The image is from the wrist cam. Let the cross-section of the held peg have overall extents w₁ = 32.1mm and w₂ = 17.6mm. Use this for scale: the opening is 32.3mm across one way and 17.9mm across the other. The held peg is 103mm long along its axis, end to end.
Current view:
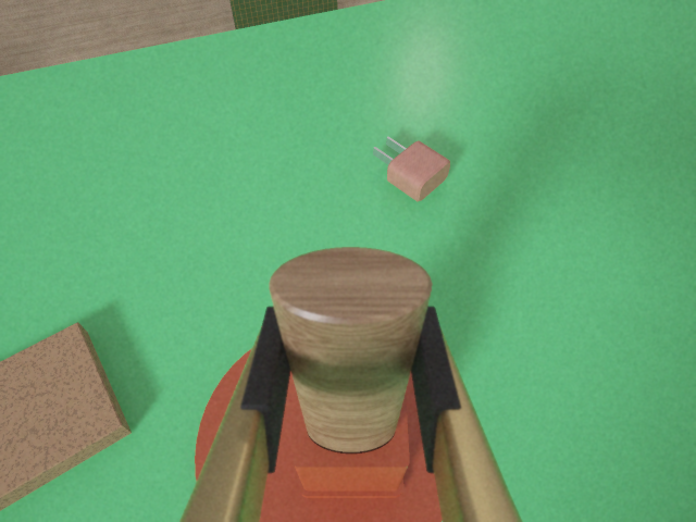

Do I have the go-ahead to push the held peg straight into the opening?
Yes. It's lined up and straight, so guide it straight in.
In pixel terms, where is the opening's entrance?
[351, 428]
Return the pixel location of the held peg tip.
[351, 427]
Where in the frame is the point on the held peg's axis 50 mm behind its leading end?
[351, 377]
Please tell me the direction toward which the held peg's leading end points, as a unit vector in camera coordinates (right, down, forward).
[0.00, 0.54, 0.84]
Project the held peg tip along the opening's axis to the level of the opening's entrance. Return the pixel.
[351, 428]
